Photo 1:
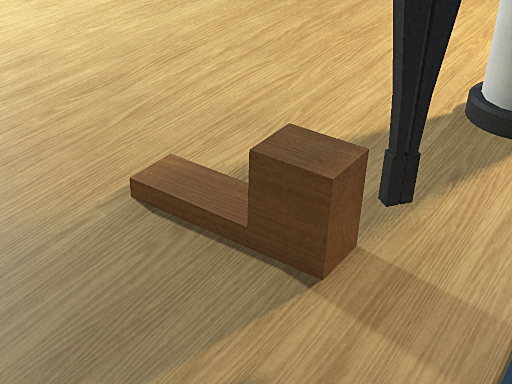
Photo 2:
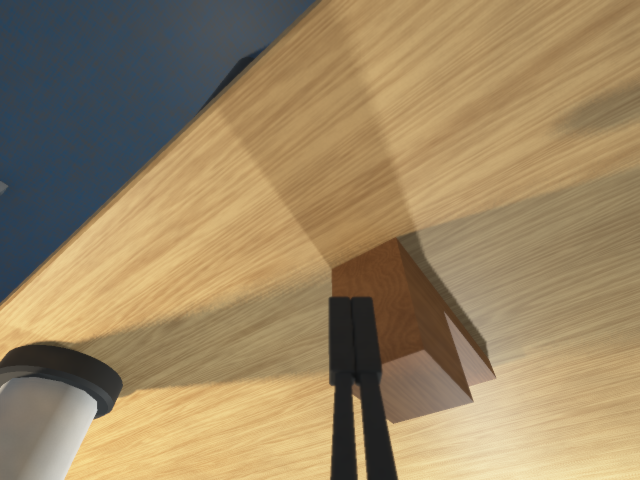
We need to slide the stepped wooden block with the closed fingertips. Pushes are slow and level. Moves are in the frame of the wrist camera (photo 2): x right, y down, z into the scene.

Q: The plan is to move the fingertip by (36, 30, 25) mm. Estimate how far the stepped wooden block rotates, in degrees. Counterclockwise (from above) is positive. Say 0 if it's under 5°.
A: -10

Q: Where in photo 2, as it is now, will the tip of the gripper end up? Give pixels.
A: (425, 360)

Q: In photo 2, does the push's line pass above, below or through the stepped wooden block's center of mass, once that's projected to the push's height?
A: Above it

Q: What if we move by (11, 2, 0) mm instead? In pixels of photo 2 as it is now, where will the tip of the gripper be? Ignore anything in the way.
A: (379, 308)

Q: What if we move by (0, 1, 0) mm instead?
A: (349, 308)

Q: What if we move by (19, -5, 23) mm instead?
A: (387, 284)
